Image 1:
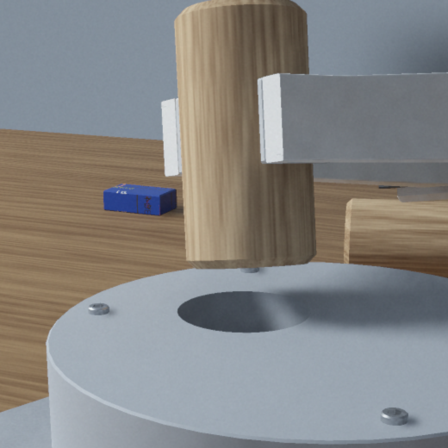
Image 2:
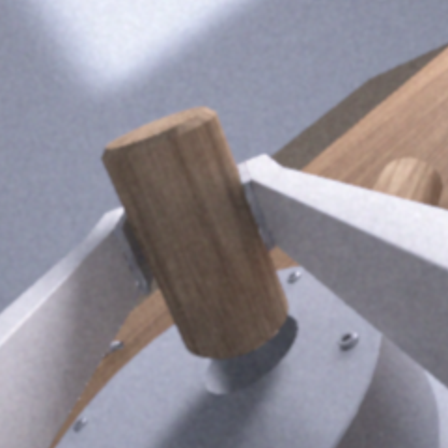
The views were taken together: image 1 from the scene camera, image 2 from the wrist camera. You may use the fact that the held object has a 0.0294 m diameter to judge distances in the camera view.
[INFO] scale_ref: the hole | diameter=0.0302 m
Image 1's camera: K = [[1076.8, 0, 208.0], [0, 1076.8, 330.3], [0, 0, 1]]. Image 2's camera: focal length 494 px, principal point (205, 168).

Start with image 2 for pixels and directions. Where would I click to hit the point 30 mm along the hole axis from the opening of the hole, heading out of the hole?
(189, 263)
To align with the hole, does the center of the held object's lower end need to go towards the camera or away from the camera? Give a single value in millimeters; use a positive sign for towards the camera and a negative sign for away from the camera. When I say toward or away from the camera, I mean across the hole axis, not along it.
-4.0
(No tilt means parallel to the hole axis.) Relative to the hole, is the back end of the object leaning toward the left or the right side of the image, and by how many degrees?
Toward the right side, 11 degrees
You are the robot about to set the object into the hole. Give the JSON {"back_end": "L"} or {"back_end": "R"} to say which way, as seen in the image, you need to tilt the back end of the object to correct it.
{"back_end": "L"}
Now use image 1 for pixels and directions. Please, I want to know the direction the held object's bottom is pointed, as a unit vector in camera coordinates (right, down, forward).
[0.05, 0.99, 0.09]
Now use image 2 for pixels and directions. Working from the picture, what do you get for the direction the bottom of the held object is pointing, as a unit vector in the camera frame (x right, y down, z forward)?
[0.36, 0.91, 0.23]
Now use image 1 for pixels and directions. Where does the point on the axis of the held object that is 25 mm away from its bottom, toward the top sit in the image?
(246, 154)
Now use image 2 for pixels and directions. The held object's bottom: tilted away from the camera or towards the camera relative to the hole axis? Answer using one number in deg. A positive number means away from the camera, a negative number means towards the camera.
9
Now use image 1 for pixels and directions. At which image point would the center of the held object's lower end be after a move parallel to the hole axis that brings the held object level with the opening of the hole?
(251, 305)
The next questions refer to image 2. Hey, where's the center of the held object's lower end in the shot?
(237, 326)
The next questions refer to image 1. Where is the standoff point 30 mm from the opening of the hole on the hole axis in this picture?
(245, 179)
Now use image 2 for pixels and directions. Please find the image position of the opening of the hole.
(250, 351)
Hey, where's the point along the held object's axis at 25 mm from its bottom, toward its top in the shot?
(203, 243)
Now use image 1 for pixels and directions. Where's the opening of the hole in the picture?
(243, 310)
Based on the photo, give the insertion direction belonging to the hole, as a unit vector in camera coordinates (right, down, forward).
[0.00, 0.94, 0.33]
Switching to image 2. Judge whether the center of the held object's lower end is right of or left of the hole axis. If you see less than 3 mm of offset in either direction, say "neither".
neither
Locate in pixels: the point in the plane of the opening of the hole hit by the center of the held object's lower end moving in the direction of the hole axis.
(257, 354)
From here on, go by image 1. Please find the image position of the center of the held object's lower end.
(251, 266)
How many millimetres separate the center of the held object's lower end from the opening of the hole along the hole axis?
9.5 mm
